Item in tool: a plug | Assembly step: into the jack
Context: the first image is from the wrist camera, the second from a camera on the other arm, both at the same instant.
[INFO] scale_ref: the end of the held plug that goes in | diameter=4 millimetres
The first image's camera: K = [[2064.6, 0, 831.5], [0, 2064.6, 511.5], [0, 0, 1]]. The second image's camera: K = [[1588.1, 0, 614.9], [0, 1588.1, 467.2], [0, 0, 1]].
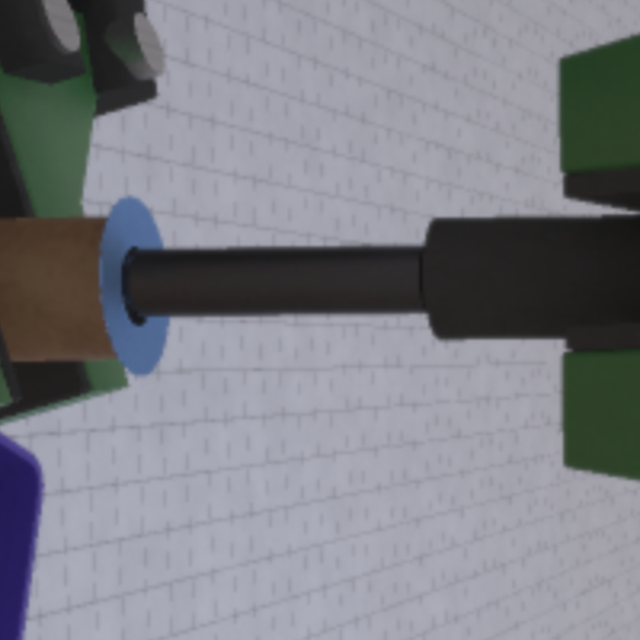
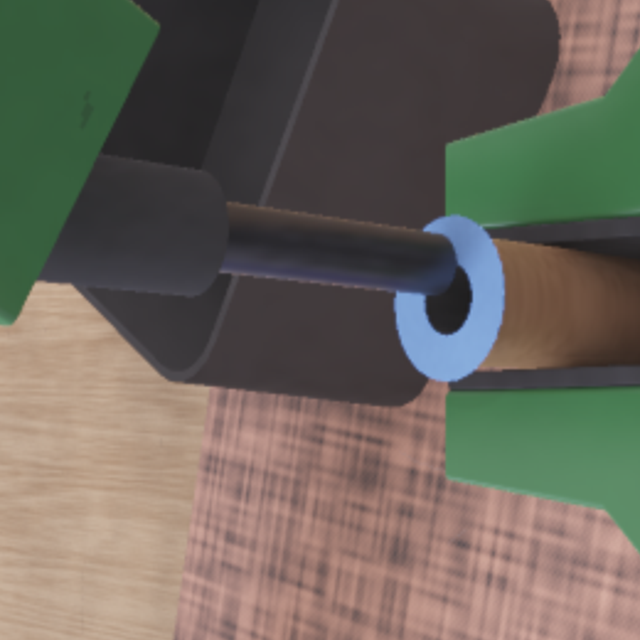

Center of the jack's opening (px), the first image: (136, 286)
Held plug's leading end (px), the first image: (132, 283)
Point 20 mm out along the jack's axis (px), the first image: (470, 277)
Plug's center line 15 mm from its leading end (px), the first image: (386, 279)
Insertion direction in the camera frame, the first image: [-1.00, 0.02, 0.05]
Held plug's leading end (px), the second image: (443, 265)
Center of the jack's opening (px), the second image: (448, 298)
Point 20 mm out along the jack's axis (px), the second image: (172, 270)
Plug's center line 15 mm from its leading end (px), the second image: (240, 239)
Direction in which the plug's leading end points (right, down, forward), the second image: [0.69, 0.01, 0.72]
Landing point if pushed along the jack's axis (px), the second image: (450, 266)
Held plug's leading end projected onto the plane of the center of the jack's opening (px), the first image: (122, 283)

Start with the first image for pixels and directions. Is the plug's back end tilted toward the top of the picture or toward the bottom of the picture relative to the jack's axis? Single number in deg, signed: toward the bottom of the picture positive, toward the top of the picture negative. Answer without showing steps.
1

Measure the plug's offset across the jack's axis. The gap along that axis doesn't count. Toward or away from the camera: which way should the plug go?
Away from the camera

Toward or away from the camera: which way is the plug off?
Toward the camera

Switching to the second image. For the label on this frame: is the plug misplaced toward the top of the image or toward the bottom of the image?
Top

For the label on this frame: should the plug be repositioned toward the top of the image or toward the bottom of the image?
Bottom
